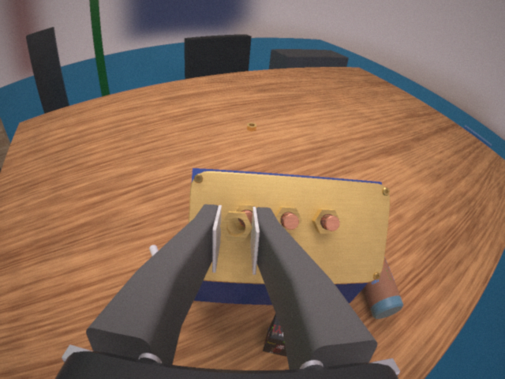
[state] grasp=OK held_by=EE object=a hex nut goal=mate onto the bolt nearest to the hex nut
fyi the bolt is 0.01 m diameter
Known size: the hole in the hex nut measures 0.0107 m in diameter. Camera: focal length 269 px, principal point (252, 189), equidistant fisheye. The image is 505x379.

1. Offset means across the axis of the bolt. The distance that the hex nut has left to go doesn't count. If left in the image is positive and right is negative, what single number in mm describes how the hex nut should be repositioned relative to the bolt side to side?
-6.4 mm
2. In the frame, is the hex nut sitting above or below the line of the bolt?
Below
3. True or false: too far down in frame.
True
